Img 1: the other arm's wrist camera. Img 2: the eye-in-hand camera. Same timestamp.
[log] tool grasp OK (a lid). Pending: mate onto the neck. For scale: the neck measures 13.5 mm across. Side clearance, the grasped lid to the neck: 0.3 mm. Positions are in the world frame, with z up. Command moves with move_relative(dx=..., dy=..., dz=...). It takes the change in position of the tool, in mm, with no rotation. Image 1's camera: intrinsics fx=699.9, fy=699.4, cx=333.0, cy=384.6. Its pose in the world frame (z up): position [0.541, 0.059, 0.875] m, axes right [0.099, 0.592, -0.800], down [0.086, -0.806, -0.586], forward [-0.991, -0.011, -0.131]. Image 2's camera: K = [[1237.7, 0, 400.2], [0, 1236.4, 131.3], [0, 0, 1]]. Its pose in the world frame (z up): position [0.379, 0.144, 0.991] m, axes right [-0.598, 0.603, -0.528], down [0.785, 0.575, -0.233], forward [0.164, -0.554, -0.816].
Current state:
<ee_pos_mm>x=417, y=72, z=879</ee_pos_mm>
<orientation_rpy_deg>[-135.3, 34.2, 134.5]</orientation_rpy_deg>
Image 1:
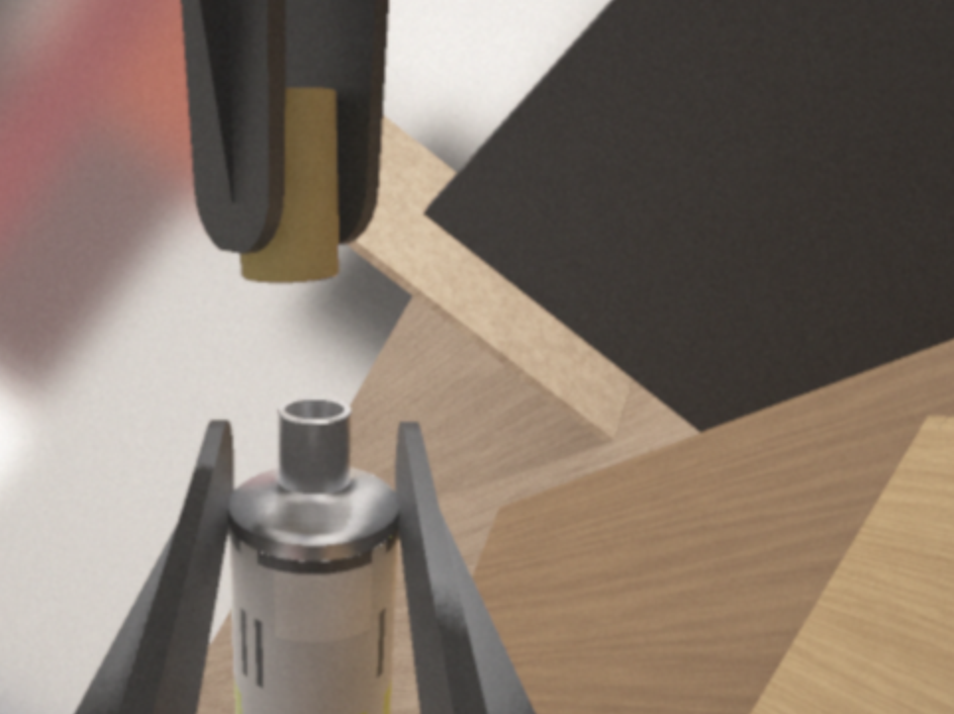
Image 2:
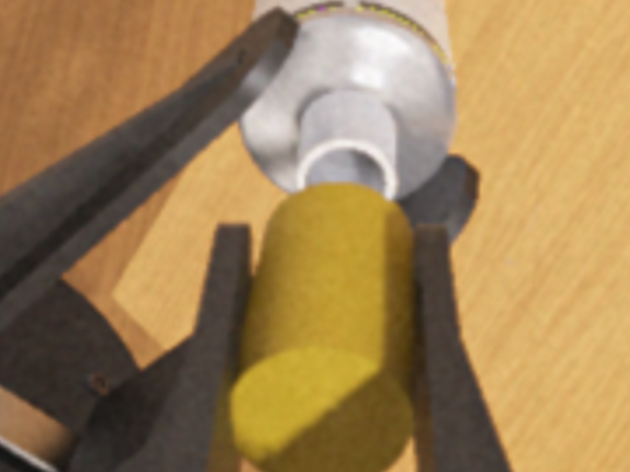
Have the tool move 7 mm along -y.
move_relative(dx=0, dy=-7, dz=0)
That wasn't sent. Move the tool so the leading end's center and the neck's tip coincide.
move_relative(dx=-1, dy=-17, dz=-18)
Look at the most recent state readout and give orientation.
[-135.3, 34.2, 134.5]
